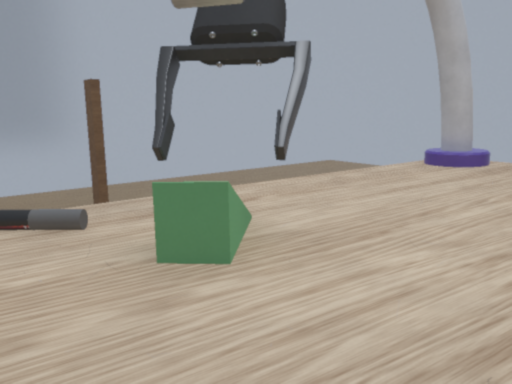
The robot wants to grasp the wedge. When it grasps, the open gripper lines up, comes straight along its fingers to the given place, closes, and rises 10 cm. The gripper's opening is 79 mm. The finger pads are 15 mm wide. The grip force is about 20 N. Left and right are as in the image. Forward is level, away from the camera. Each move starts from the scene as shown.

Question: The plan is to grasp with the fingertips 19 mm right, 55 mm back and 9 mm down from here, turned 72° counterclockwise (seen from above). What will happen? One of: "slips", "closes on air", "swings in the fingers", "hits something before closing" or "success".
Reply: slips

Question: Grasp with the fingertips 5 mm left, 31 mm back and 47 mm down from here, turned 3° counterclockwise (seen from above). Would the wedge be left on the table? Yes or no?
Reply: No

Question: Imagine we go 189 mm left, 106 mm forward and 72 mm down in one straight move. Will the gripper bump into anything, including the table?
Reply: Yes

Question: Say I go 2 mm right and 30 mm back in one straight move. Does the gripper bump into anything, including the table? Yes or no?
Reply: No

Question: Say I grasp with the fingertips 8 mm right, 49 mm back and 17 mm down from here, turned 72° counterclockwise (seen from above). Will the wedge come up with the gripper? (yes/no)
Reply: no

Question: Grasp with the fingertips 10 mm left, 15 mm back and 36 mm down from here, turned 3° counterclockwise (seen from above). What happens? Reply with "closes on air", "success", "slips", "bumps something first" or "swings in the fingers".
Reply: success

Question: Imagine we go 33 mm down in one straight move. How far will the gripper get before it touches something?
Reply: All the way

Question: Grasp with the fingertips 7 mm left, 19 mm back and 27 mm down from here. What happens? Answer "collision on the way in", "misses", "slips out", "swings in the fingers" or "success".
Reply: success

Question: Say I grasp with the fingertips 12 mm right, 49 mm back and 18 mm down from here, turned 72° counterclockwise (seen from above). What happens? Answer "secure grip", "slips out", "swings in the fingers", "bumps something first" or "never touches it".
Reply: slips out

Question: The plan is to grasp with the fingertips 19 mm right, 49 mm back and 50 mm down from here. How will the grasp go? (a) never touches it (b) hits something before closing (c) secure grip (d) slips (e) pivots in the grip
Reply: b

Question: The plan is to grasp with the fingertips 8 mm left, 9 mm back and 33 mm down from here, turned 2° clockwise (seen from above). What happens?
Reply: It's held firmly, and lifts cleanly.
